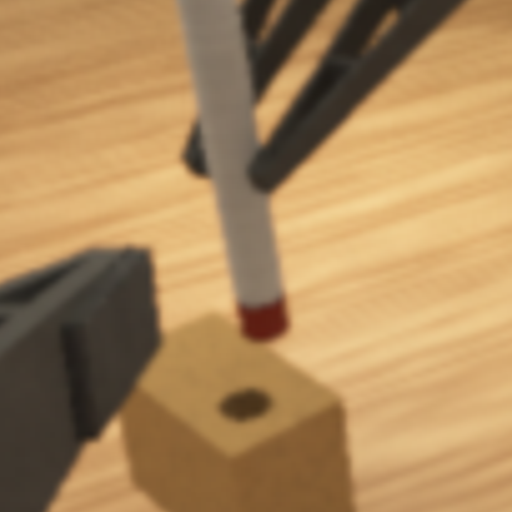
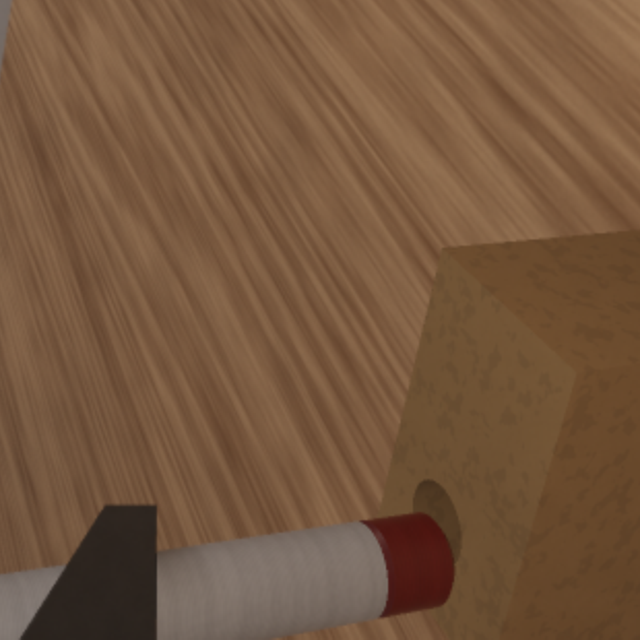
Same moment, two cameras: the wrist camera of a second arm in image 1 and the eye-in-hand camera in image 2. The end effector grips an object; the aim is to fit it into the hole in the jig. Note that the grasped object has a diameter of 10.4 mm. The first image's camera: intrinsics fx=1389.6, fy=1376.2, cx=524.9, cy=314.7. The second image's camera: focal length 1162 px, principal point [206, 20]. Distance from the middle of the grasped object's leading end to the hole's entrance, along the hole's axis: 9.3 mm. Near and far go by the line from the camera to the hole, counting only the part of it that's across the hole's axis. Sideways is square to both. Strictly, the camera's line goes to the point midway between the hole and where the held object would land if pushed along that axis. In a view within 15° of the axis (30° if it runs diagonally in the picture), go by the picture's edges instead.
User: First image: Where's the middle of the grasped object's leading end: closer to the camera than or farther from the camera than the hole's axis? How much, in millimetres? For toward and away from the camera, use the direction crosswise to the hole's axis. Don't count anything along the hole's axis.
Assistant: Farther, 11.3 mm
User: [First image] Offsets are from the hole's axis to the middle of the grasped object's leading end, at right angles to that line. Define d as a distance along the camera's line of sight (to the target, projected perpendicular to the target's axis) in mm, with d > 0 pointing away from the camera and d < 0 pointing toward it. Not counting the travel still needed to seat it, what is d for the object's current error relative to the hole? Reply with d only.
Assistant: 11.3
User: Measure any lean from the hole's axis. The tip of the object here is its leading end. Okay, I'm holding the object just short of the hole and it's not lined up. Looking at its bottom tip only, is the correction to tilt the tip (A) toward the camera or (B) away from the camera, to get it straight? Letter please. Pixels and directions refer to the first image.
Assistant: B
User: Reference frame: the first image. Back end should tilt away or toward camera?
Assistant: toward
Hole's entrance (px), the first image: [245, 404]
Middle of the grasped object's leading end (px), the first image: [266, 332]
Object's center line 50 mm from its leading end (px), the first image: [225, 106]
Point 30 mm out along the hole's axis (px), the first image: [226, 277]
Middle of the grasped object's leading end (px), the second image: [433, 558]
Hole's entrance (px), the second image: [436, 523]
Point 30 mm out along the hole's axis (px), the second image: [231, 566]
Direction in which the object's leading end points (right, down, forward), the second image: [0.91, 0.05, 0.41]
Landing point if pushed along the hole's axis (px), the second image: [496, 544]
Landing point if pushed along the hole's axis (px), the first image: [271, 369]
